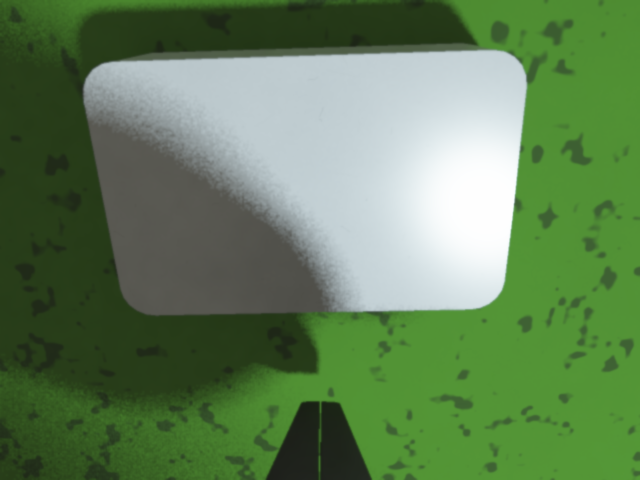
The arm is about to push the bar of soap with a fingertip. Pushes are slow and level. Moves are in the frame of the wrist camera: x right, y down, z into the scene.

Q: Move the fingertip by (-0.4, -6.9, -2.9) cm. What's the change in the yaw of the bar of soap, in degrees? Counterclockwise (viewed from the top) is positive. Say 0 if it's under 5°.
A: 0
